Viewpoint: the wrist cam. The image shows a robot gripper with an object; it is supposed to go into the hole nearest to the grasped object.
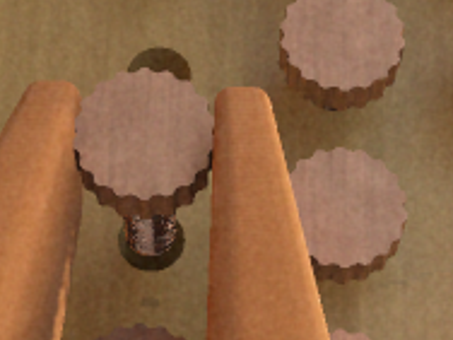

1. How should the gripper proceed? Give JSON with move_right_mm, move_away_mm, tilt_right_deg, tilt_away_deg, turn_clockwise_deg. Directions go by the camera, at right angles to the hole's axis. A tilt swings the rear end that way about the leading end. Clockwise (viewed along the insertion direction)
{"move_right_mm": 0.0, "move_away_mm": 0.1, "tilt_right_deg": 0, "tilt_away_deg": 0, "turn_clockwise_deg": 0}
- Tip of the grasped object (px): [150, 233]
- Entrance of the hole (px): [151, 240]
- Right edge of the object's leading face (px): [176, 231]
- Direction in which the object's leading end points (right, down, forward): [-0.03, 0.37, 0.93]
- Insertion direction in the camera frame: [-0.03, 0.37, 0.93]
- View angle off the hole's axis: 21°
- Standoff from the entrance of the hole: 1.6 mm
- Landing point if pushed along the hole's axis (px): [151, 240]
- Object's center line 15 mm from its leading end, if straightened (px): [145, 153]
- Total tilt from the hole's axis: 0°
